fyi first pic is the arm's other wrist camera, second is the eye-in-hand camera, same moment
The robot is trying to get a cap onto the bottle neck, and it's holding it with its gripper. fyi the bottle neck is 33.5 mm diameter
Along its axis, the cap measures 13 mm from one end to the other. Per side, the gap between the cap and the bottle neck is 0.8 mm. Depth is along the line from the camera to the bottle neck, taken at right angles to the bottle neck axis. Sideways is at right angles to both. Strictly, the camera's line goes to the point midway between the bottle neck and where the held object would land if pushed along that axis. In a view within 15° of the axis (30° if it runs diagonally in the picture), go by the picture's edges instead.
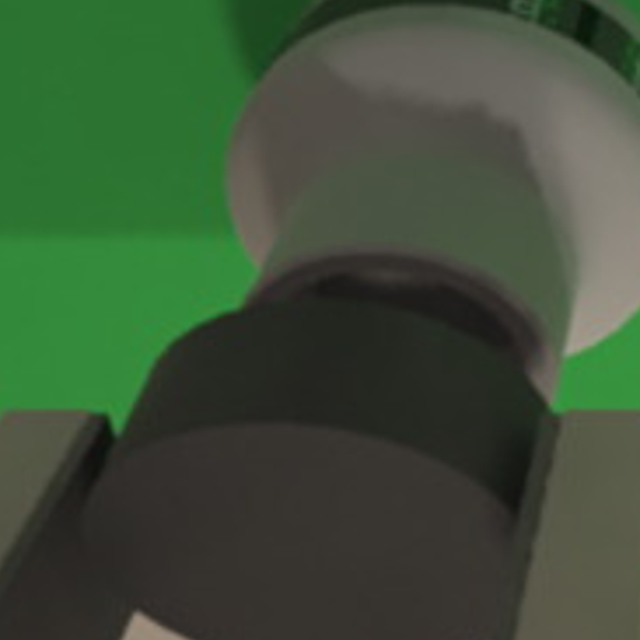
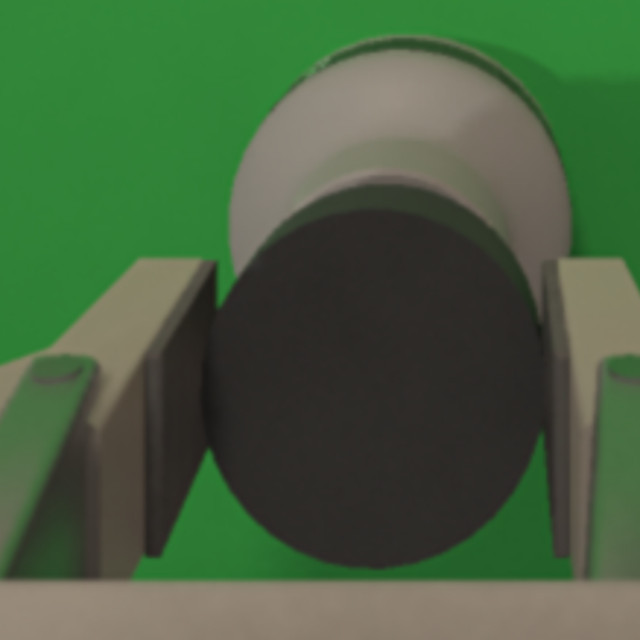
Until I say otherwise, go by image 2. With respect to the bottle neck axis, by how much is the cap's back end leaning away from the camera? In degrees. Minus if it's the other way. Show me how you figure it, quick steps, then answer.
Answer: Leading end at x=383, y=344
10 mm back along its center line: x=375, y=377
If it were straight, that would be at x=375, y=385
The difference has a component of 7.6 px nearer to the camera
At about 8.6 px/mm, that's 7.6 / 8.6 = 0.9 mm
Its back end leans asin(0.9 / 10) = 5° that way, so its leading end points further from the camera
Answer: -5
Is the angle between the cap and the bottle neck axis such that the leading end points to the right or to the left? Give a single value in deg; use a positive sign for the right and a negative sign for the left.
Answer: 1
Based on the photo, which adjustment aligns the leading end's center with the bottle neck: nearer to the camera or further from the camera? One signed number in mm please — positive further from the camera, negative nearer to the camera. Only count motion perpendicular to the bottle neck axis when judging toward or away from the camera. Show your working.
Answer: Image 2: leading end at x=383, y=344, bottle neck at x=385, y=294
Image 1: leading end at x=355, y=432, bottle neck at x=394, y=369
Let g be the gap along the axis, d the offset away from image 2's camera, and s the offset to the right in image 2
s ≈ 1.0 mm
In image 2 it looks 5.6 mm out along the axis: 0.4 g + 0.91 d - 0.01 s = 5.6
In image 1 it looks 6.3 mm out along the axis: 0.77 g - 0.63 d + 0.12 s = 6.3
Solving: g = 9.6 mm, d = 1.9 mm
Answer: -1.9
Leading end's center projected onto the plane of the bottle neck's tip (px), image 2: x=390, y=310
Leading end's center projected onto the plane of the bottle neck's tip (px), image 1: x=385, y=355
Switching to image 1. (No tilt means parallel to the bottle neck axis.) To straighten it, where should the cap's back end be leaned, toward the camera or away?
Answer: It should be leaned toward the camera.
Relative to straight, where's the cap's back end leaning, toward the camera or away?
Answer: It's leaning away from the camera.
